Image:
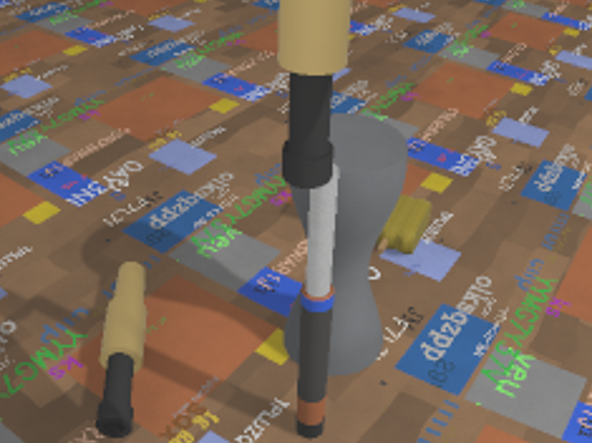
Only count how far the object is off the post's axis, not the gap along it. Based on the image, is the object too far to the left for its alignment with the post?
Yes
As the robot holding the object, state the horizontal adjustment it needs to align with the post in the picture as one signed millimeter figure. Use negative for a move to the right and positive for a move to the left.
-5.5 mm
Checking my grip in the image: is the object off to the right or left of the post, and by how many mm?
Left, 5.5 mm
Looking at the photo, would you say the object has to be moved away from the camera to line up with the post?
Yes
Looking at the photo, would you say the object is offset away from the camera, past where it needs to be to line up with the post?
No
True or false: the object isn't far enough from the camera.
True
